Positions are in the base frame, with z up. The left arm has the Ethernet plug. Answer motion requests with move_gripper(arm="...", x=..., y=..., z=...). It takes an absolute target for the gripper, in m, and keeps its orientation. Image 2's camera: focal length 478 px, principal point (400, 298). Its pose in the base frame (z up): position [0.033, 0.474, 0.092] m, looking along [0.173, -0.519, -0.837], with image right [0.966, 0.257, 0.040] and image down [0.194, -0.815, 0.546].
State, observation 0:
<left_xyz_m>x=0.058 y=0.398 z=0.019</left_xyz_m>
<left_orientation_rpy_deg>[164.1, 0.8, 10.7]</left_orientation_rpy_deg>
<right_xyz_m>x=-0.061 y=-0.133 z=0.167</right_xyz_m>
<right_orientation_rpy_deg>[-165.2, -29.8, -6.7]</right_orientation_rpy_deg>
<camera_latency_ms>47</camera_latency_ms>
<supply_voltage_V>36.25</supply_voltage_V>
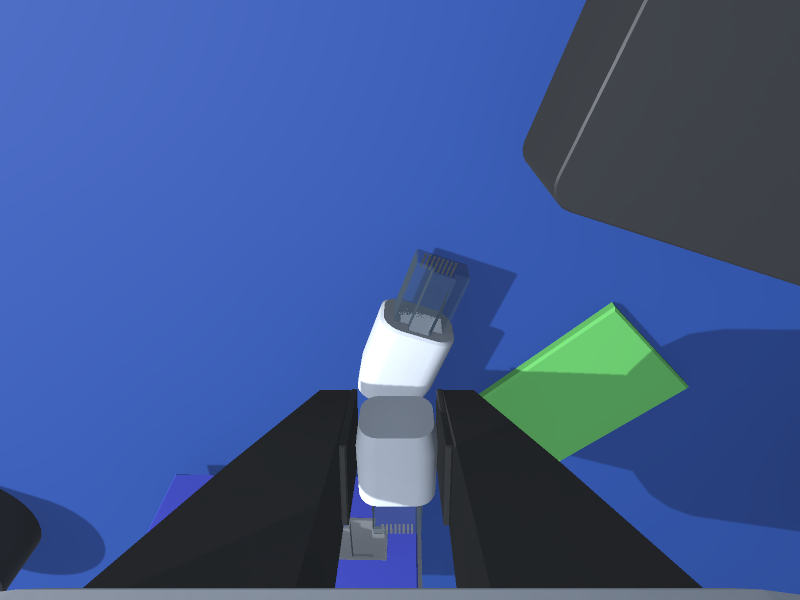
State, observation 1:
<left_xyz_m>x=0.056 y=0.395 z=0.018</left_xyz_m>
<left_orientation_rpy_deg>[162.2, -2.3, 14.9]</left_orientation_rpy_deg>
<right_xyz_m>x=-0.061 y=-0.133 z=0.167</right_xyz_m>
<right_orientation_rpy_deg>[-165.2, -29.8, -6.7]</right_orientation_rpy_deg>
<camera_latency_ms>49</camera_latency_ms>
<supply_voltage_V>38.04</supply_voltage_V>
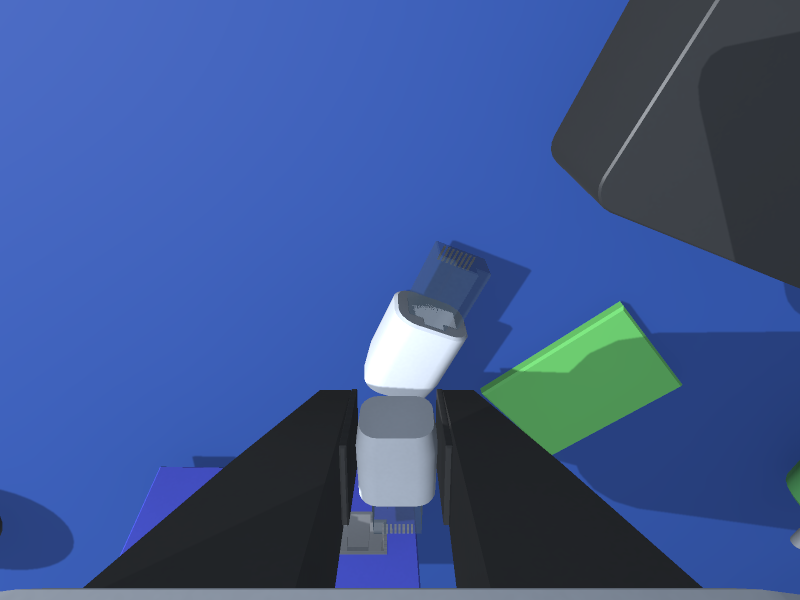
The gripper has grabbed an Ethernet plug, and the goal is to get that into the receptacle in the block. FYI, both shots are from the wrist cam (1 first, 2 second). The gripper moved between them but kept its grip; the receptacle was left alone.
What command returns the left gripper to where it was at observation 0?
move_gripper(arm="left", x=0.058, y=0.398, z=0.019)
